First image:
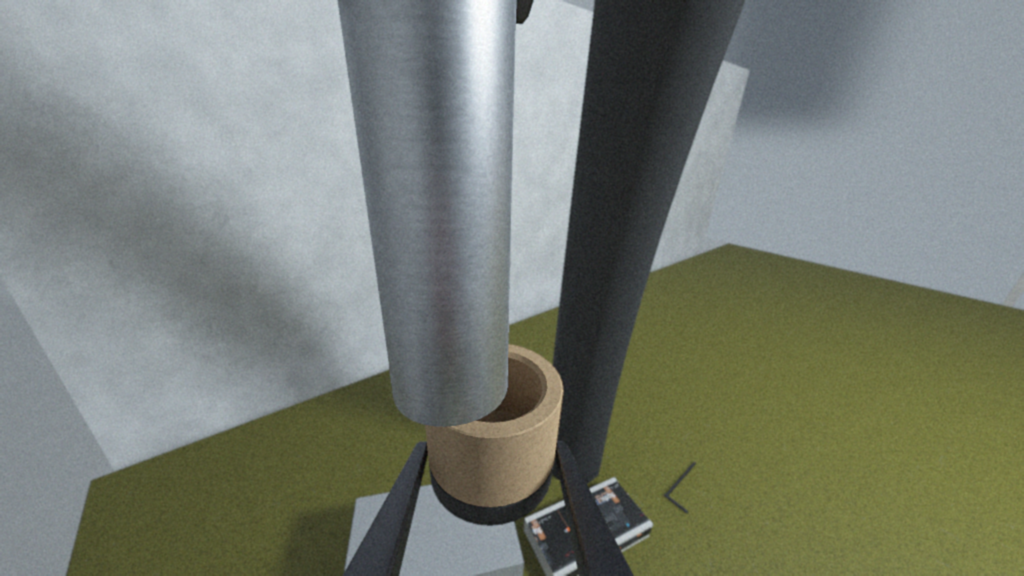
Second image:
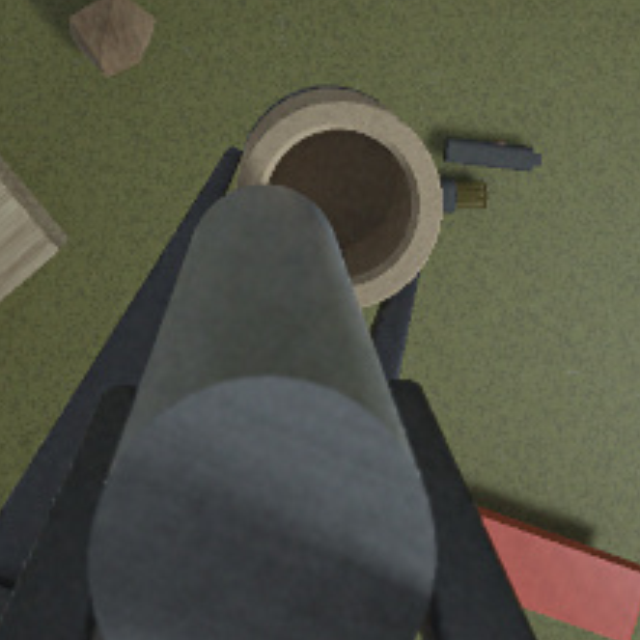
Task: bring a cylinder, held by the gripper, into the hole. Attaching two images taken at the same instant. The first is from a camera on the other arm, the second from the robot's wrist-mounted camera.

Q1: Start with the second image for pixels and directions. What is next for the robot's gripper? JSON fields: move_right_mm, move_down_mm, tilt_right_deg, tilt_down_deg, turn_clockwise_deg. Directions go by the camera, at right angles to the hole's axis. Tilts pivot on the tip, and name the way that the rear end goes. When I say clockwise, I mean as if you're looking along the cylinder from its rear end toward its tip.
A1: {"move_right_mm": 15.1, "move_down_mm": -8.2, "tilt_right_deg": 0, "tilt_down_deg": 2, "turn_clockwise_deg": 0}
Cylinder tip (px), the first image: (451, 384)
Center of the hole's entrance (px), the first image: (493, 381)
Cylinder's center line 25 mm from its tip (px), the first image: (446, 296)
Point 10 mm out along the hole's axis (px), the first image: (493, 354)
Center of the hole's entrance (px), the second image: (338, 205)
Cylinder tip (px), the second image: (263, 260)
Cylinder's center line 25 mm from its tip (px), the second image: (263, 293)
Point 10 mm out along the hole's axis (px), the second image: (342, 215)
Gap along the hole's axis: 10 mm
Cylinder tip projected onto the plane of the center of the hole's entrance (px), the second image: (263, 247)
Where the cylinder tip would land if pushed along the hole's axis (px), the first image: (453, 414)
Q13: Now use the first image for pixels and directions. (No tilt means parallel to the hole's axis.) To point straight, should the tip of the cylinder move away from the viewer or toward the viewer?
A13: away
